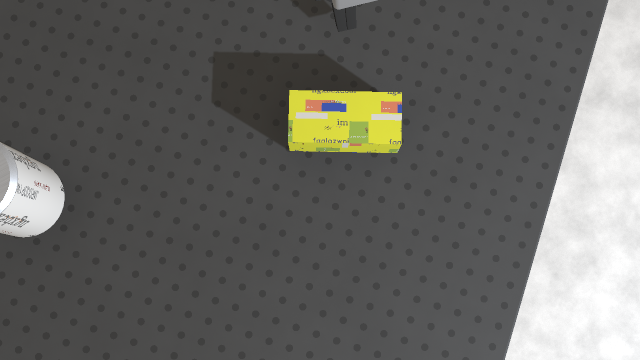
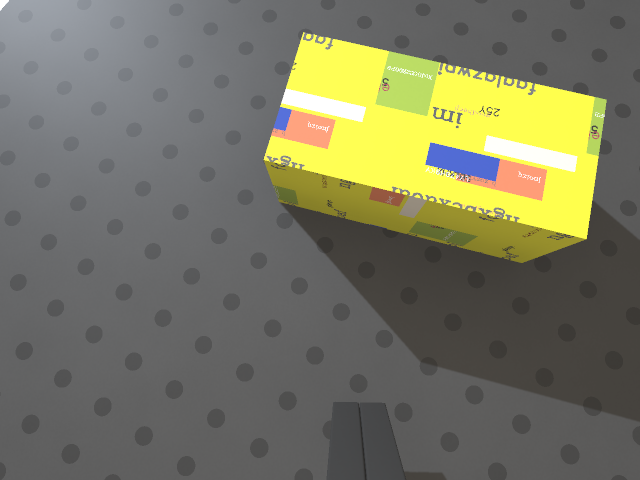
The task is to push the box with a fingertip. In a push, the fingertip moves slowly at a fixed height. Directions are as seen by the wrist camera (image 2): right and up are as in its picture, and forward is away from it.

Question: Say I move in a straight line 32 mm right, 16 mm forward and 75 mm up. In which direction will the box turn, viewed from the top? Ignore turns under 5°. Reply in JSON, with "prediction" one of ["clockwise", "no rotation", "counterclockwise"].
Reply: {"prediction": "counterclockwise"}

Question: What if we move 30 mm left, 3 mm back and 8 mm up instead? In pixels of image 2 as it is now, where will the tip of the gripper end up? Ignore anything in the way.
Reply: (263, 394)

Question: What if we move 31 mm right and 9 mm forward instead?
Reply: (447, 406)
